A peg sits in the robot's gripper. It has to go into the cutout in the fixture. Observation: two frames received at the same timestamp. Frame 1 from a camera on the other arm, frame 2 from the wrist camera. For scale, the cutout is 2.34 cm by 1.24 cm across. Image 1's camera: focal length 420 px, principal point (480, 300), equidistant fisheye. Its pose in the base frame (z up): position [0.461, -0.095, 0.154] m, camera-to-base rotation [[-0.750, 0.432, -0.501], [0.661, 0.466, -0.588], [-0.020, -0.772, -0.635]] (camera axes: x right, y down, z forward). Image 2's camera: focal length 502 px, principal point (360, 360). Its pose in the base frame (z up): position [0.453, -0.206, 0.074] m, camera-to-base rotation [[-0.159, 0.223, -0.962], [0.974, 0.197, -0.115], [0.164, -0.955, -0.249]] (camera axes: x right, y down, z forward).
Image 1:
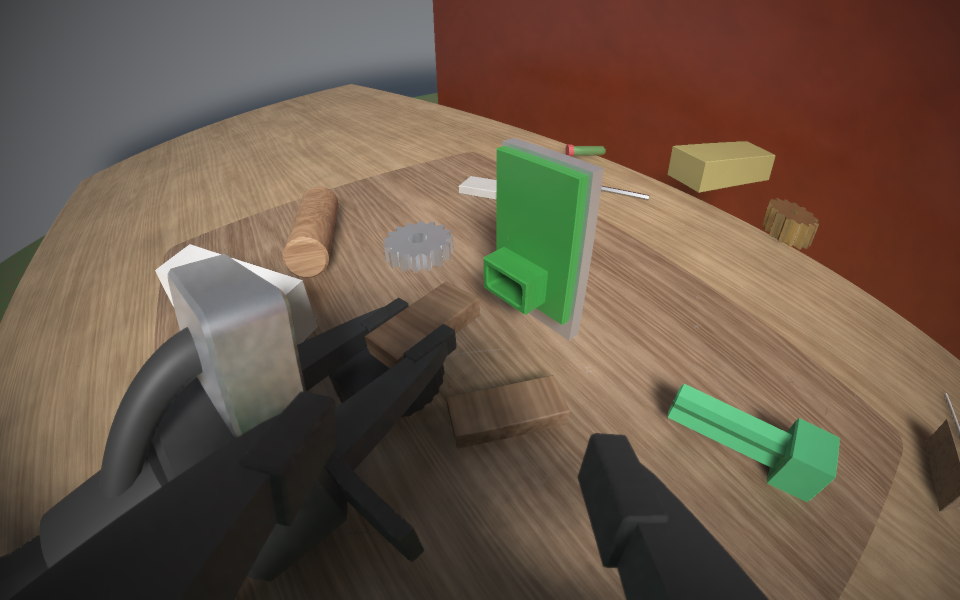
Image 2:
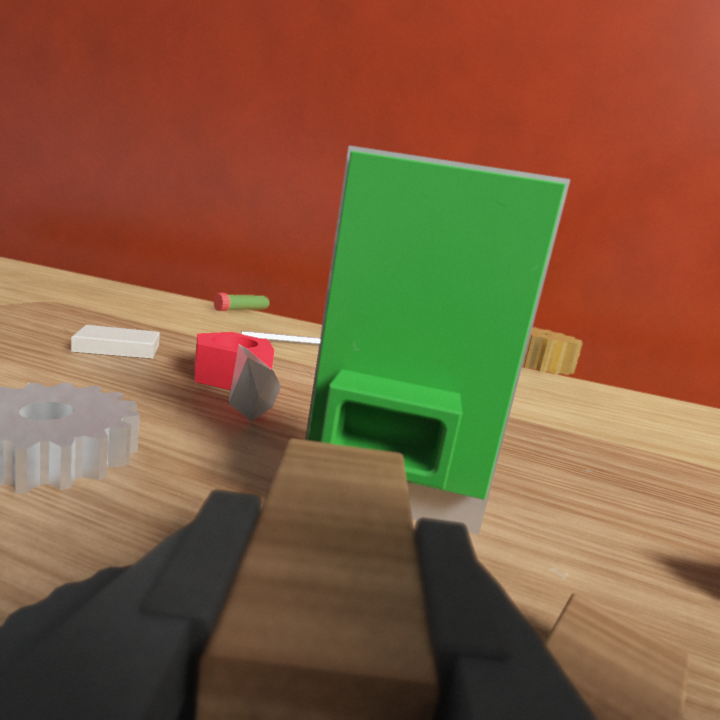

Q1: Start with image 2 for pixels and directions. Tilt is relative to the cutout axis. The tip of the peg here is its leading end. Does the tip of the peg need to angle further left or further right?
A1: Further right
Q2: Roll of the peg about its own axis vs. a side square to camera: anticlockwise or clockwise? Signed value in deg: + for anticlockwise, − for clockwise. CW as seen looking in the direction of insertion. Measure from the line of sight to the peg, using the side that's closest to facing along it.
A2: -1.5
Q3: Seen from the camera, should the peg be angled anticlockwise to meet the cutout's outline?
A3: No
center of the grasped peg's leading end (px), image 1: (462, 298)
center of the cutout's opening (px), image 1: (503, 286)
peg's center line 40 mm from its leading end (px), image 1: (397, 344)
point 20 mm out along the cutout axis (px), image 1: (472, 304)
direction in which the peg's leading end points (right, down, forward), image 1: [0.65, -0.49, 0.58]
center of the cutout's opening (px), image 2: (387, 438)
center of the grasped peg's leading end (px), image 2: (342, 471)
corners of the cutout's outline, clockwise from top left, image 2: (340, 401), (445, 423), (433, 474), (332, 451)
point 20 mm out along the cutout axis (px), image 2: (375, 478)
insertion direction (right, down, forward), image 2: [0.16, -0.22, 0.96]
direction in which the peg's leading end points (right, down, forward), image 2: [0.02, -0.24, 0.97]
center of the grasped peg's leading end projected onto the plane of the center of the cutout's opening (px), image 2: (360, 431)
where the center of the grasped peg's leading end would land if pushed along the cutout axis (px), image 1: (494, 280)
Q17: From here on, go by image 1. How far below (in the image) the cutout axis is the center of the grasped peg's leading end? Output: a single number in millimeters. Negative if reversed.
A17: -4.6
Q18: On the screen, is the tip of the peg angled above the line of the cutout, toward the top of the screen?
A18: Yes
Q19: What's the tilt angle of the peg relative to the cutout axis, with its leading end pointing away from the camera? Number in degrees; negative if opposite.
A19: +5.9
